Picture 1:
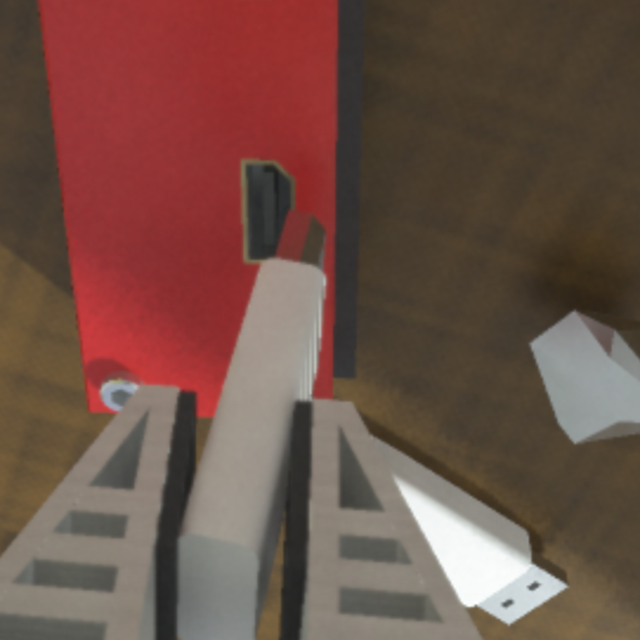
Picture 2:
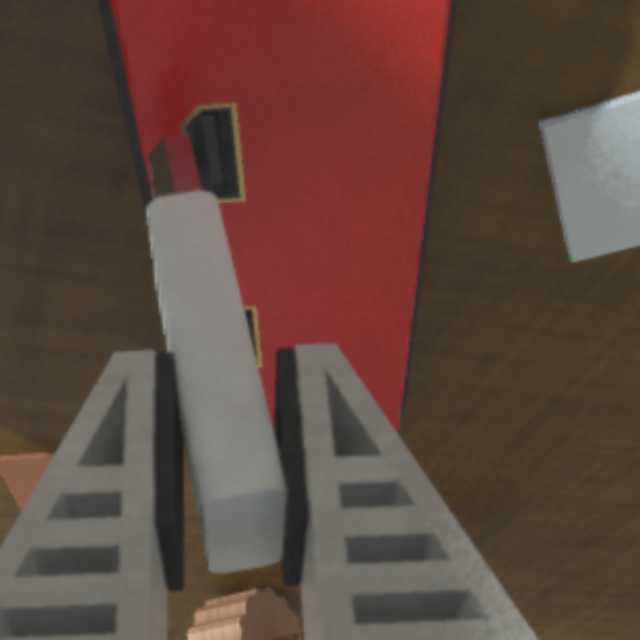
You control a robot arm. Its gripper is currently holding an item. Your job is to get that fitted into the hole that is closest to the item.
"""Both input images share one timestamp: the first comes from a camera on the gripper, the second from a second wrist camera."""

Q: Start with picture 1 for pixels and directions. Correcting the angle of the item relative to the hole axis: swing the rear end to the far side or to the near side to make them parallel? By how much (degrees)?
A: 1° to the near side

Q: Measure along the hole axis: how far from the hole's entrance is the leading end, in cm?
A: 0.53 cm

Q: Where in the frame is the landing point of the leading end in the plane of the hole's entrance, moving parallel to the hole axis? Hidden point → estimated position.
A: [306, 227]

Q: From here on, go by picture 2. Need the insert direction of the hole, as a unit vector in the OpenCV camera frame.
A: [-0.04, -0.83, 0.56]

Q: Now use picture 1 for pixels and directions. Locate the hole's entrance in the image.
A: [268, 213]

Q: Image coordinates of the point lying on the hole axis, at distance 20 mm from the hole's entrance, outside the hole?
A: [258, 336]

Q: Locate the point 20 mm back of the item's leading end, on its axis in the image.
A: [270, 389]

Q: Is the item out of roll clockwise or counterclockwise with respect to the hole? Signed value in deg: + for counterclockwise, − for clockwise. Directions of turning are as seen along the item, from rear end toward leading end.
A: -4

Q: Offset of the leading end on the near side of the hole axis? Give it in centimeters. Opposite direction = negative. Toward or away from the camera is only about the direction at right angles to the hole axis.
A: -0.17

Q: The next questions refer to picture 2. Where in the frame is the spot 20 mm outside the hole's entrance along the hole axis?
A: [217, 295]

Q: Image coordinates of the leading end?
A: [171, 181]

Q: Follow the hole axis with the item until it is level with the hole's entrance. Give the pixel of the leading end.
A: [171, 147]

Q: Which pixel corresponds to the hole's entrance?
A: [213, 156]

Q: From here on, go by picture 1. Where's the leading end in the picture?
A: [305, 257]

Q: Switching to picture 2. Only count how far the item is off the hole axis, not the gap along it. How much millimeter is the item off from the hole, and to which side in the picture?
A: 4.7 mm to the left

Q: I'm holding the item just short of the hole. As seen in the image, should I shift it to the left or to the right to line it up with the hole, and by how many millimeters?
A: To the right, 4.7 mm
